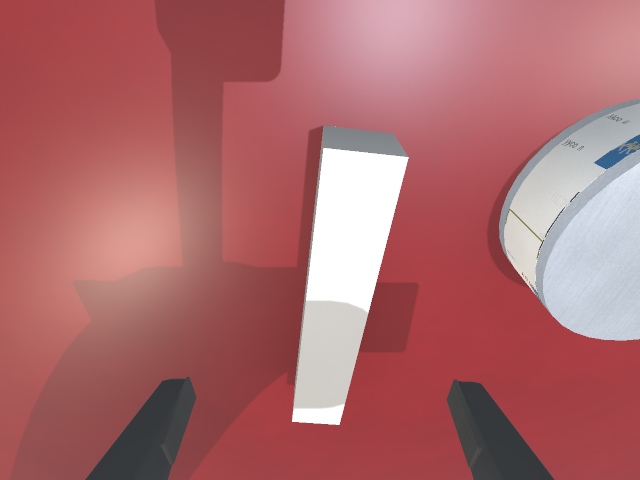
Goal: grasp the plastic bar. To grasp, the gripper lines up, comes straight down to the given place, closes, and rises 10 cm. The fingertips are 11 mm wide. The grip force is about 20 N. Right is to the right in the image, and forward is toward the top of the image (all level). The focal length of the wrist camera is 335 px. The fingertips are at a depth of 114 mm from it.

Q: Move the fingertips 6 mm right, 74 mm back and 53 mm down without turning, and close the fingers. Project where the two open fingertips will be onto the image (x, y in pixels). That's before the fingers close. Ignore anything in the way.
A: (258, 381) and (405, 382)

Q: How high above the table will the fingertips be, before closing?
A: 5 mm

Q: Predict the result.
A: It's held firmly, and lifts cleanly.

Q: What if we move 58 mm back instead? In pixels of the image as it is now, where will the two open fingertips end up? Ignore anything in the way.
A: (220, 467) and (421, 469)

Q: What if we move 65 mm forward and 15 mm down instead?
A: (163, 193) and (482, 195)

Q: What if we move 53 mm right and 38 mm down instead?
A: (343, 308) and (544, 309)
